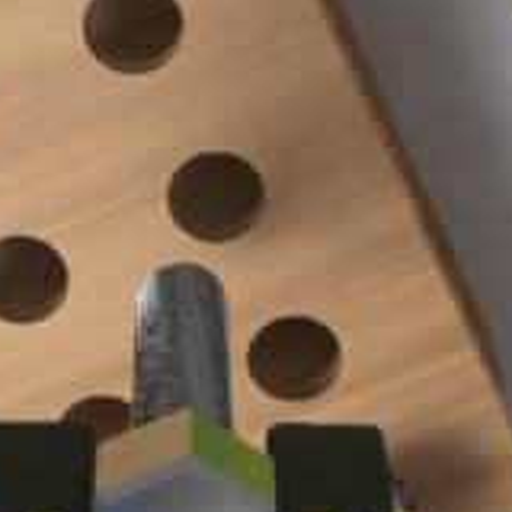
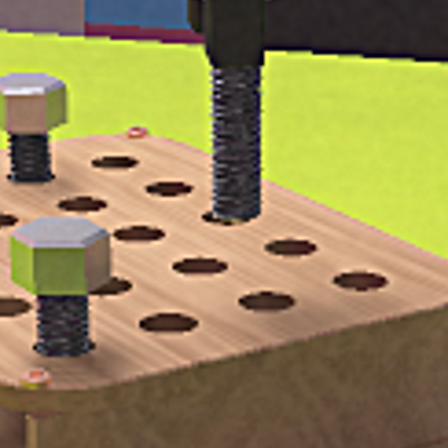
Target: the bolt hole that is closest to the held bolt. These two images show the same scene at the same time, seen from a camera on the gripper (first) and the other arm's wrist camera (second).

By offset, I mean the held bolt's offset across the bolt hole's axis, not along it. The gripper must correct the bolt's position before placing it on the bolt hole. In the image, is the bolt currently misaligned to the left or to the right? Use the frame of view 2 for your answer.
To the left

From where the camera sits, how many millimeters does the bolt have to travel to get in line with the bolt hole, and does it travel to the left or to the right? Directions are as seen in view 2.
5 mm, to the right

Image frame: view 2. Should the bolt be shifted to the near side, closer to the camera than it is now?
Yes

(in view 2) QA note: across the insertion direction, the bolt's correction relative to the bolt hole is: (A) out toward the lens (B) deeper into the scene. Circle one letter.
A
